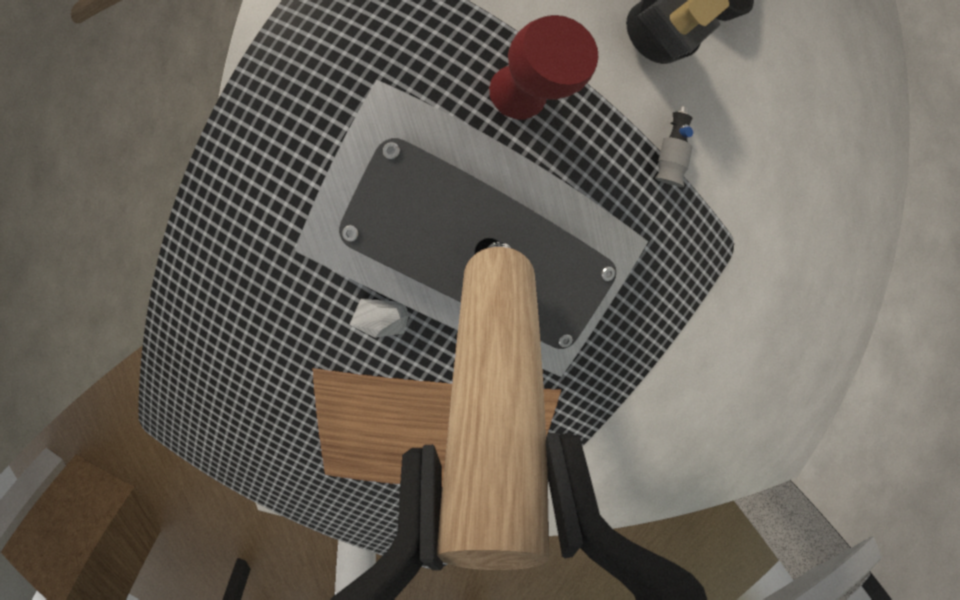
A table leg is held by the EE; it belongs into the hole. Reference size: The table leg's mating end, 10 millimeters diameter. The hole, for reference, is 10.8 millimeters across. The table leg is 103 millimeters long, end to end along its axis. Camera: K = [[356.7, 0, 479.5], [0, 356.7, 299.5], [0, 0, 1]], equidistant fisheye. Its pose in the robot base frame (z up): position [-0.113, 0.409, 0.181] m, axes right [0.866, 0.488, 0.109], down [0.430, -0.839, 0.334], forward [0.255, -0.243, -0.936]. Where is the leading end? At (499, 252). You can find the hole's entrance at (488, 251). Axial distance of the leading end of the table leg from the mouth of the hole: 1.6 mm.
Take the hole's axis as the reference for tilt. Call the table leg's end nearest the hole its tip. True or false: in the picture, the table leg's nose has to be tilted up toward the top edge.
False

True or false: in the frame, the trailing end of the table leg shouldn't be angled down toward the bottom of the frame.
True

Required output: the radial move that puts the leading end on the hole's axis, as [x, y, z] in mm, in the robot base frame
[-3.4, -1.8, 0.0]

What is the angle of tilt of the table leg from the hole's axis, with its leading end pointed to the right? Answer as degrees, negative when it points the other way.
9

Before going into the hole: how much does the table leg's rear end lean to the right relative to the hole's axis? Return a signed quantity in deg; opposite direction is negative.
-9

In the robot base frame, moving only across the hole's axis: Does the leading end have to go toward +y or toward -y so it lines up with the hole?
-y

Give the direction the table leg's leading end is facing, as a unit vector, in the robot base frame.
[-0.01, 0.33, -0.94]
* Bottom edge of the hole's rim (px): (488, 265)
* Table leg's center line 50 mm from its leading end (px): (498, 348)
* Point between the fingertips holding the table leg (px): (491, 450)
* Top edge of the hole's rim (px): (488, 237)
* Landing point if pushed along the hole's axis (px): (498, 251)
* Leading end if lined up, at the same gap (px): (489, 252)
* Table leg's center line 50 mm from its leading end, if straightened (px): (532, 296)
